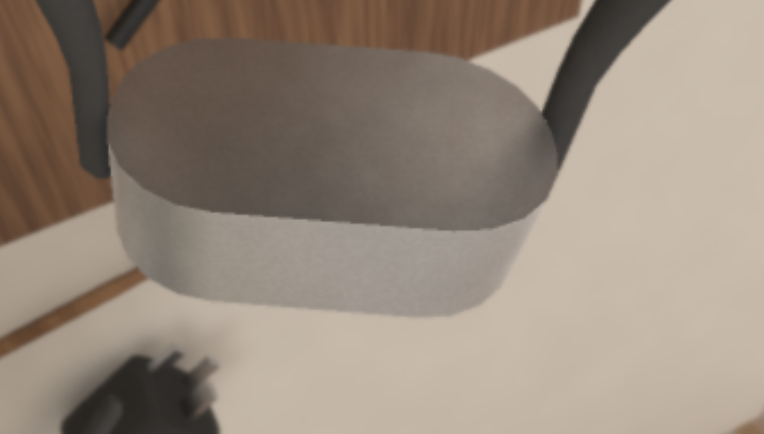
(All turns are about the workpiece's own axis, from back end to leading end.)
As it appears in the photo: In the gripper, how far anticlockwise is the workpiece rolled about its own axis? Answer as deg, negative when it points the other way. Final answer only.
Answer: -4
